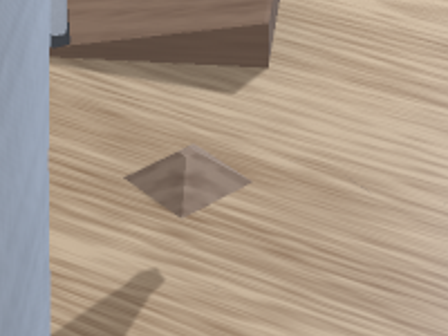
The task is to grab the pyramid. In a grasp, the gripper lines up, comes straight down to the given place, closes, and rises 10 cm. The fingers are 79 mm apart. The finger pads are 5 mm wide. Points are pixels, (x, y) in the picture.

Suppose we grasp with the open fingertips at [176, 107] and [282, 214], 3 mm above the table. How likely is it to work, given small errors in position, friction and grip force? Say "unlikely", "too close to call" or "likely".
unlikely
